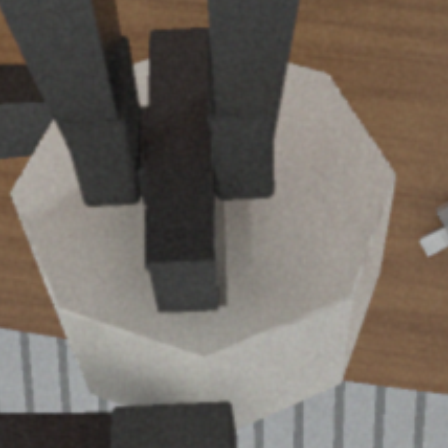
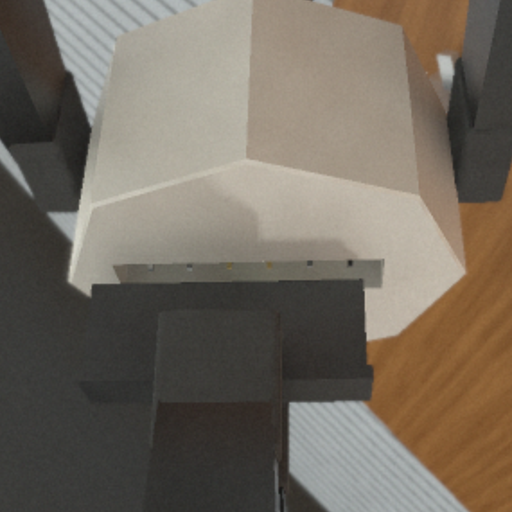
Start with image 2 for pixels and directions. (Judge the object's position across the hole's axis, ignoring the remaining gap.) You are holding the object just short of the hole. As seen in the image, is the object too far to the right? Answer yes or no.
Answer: No
